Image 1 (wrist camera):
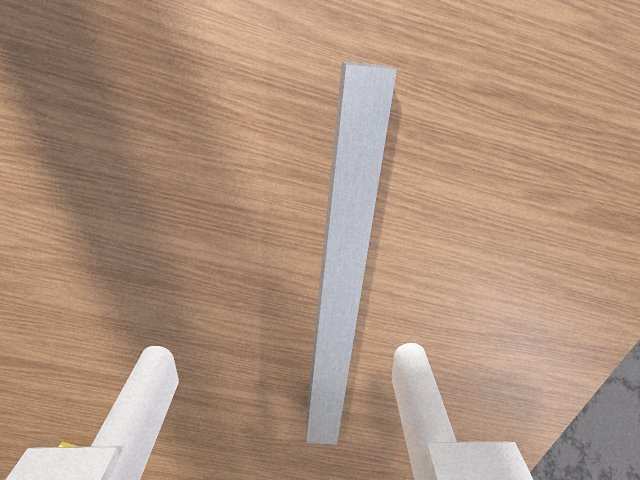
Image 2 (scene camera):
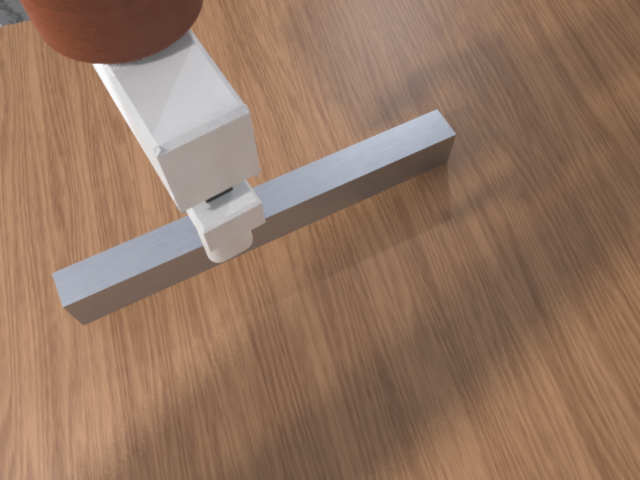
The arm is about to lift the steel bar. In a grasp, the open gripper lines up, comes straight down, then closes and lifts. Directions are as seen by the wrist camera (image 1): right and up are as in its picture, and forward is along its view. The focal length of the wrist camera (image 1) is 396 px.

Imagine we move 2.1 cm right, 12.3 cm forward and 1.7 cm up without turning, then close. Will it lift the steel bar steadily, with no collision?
Yes
